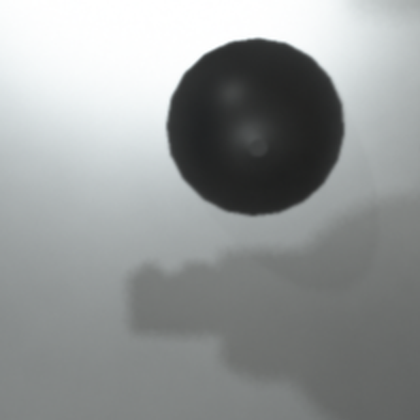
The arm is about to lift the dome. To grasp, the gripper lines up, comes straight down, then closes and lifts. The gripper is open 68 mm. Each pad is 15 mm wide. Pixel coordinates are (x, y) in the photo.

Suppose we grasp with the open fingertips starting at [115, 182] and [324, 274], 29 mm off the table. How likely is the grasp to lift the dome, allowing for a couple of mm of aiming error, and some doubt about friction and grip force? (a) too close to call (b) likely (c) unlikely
c
